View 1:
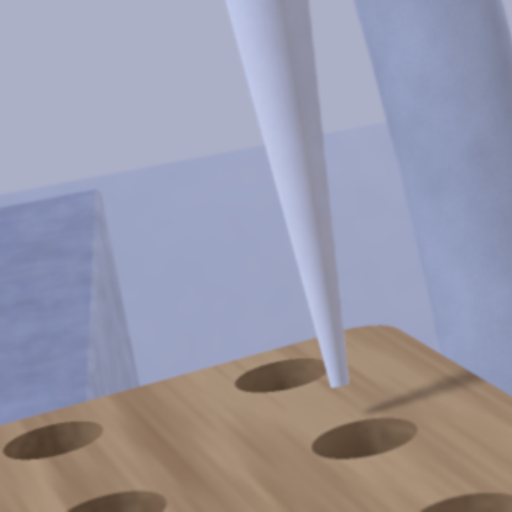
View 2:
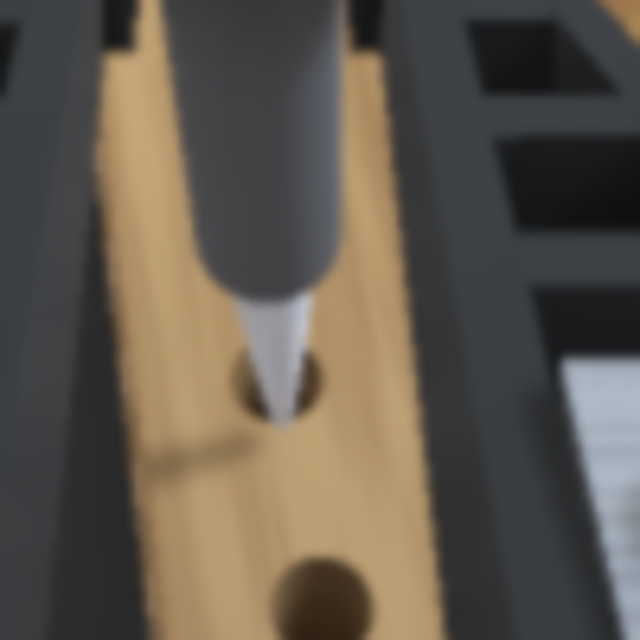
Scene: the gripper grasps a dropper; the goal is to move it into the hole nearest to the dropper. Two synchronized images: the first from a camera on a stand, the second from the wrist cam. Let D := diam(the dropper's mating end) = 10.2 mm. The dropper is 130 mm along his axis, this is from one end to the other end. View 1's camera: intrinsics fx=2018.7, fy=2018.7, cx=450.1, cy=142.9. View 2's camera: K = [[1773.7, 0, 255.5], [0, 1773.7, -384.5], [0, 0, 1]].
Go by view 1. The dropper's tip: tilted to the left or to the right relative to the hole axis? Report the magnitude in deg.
0.5 degrees right
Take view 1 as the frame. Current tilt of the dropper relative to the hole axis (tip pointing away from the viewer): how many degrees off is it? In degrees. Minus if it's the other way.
-12.9
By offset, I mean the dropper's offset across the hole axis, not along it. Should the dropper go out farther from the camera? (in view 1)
No
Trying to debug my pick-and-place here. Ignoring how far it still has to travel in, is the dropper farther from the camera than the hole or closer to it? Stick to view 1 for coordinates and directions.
Farther
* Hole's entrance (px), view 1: (364, 437)
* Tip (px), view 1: (340, 385)
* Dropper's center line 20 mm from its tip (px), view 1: (306, 206)
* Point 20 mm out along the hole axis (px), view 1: (332, 259)
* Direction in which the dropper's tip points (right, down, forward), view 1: [0.18, 0.98, -0.01]
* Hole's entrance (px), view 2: (277, 379)
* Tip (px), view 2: (282, 421)
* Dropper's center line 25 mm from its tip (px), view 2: (275, 337)
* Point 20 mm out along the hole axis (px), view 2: (275, 277)
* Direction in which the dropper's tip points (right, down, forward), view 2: [0.04, 0.69, 0.72]
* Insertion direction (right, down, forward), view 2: [0.02, 0.83, 0.55]
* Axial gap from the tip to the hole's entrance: 3.7 mm
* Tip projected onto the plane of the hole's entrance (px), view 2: (282, 439)
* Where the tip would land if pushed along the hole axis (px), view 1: (345, 417)
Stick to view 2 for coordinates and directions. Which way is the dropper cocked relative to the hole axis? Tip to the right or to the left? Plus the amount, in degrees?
1.2 degrees right
